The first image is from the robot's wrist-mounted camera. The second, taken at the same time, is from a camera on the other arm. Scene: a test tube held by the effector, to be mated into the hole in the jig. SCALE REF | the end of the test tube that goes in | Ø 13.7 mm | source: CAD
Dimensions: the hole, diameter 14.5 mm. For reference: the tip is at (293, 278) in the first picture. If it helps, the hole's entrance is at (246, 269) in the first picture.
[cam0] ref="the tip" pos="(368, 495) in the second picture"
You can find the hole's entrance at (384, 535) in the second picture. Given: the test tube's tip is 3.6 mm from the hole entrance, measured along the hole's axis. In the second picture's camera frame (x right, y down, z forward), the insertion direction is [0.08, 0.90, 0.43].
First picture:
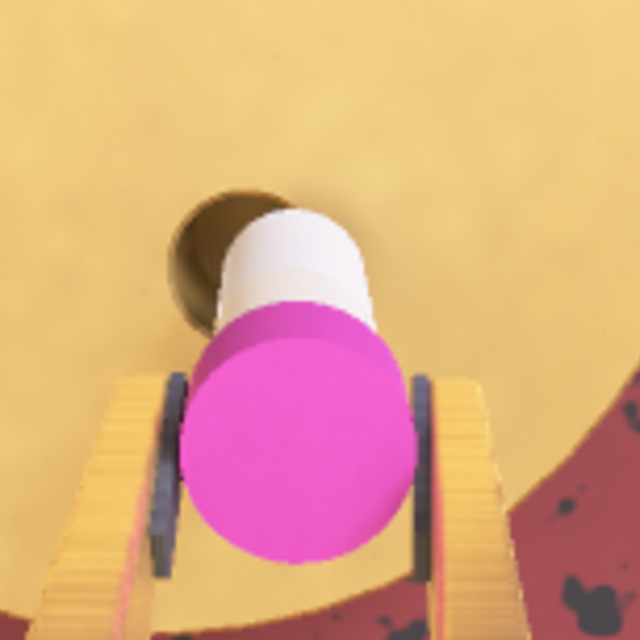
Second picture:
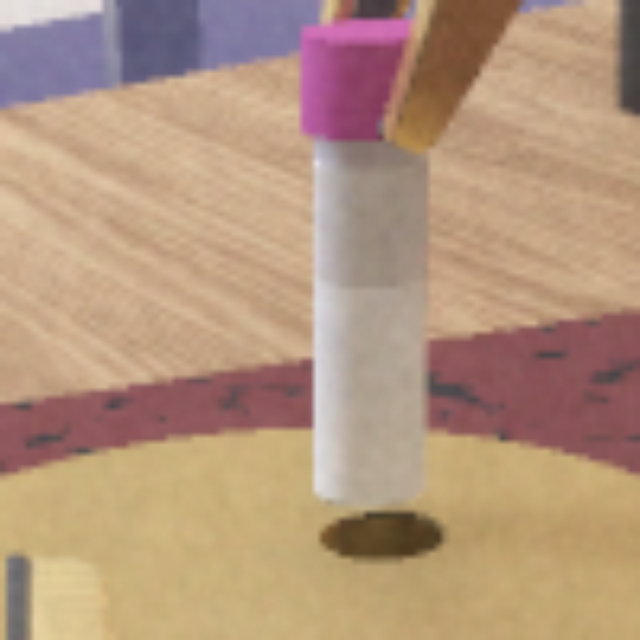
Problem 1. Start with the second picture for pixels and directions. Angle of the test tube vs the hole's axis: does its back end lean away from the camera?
Yes
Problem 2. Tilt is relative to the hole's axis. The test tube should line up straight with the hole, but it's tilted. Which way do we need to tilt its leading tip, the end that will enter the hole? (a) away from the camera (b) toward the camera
a
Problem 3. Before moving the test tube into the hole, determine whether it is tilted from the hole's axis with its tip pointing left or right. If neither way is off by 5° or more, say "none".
none
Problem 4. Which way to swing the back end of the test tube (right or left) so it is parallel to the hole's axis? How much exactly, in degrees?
Left, 2°
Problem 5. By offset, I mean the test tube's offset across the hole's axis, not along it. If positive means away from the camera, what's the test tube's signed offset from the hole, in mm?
+4.5 mm
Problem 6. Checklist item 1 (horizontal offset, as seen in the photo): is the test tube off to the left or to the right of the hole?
Left
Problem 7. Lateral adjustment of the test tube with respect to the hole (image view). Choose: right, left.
Right
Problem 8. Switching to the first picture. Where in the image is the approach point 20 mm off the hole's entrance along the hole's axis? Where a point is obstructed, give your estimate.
(233, 303)
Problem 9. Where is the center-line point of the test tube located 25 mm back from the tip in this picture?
(295, 341)
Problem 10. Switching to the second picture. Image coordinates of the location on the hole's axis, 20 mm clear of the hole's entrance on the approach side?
(379, 380)
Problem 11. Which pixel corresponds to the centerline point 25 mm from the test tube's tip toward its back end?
(370, 297)
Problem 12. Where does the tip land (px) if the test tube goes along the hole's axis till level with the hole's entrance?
(369, 522)
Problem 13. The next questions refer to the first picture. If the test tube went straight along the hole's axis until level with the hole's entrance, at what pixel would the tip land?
(294, 272)
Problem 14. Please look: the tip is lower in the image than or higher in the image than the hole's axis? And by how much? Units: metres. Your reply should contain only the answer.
Lower, 0.0003 m
